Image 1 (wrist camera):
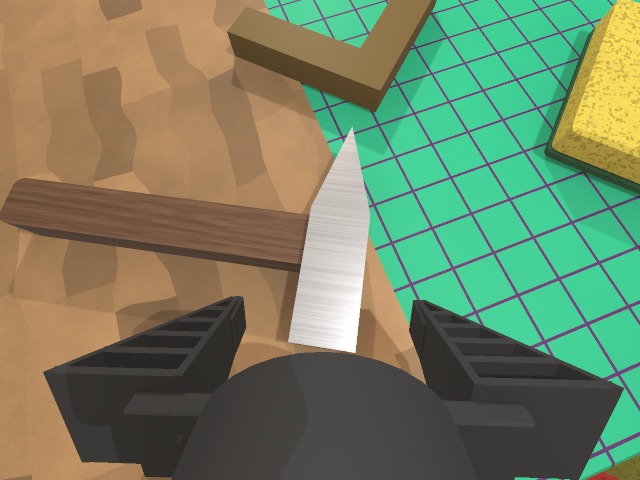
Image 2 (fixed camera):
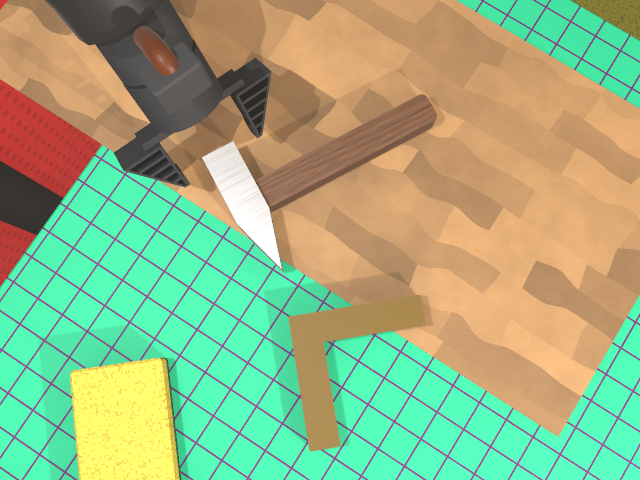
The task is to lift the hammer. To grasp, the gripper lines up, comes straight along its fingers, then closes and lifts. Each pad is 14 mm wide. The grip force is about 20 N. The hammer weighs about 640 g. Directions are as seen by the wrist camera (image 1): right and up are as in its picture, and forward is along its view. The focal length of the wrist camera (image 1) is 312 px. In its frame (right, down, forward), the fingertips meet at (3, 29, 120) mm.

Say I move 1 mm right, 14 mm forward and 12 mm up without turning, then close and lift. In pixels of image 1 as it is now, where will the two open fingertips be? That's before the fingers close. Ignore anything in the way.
(255, 275) and (403, 278)

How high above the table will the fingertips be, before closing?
37 mm

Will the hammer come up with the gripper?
No
